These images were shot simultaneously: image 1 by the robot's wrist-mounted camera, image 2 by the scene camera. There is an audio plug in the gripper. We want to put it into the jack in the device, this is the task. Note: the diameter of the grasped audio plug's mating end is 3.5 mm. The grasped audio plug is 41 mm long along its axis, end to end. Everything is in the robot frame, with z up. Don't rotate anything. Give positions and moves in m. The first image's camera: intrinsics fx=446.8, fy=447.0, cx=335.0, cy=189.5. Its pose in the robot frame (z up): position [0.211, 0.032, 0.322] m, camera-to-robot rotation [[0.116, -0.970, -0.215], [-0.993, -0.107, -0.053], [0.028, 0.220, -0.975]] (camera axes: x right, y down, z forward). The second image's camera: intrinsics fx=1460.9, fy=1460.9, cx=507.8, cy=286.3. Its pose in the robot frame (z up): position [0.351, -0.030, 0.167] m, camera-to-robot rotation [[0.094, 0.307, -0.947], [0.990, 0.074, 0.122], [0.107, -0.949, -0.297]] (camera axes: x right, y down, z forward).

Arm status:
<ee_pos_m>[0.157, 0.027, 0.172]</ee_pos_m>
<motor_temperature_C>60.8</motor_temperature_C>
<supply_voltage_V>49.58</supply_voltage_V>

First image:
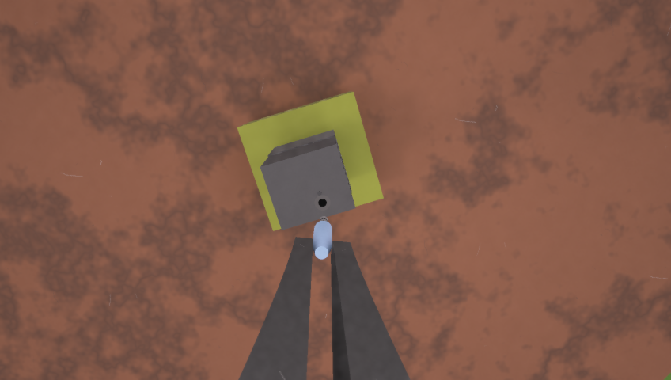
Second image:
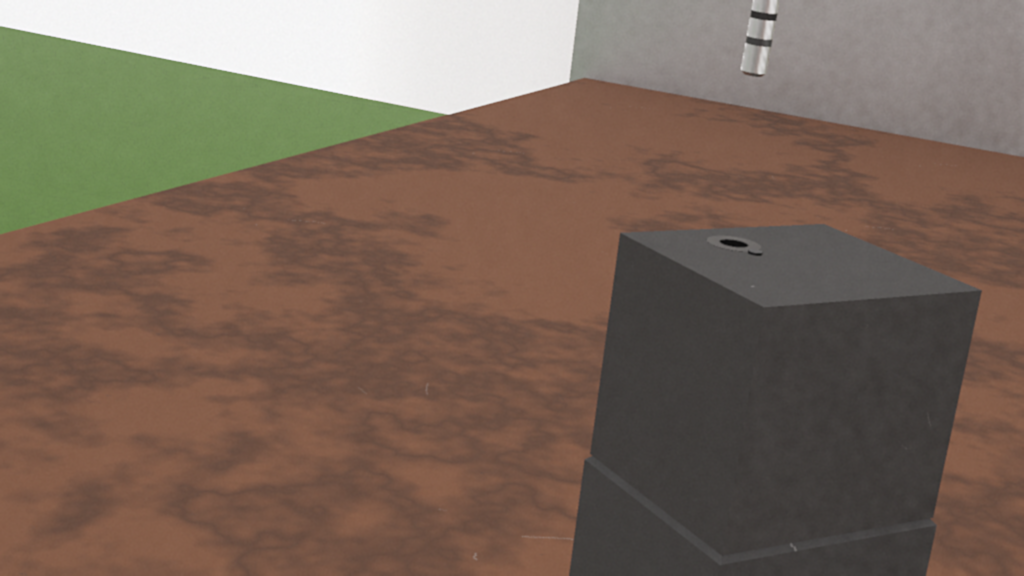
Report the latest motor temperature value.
60.8 C
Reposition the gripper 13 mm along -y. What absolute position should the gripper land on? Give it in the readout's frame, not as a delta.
[0.157, 0.014, 0.172]
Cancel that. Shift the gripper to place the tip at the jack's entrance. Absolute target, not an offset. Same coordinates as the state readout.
[0.158, 0.028, 0.148]
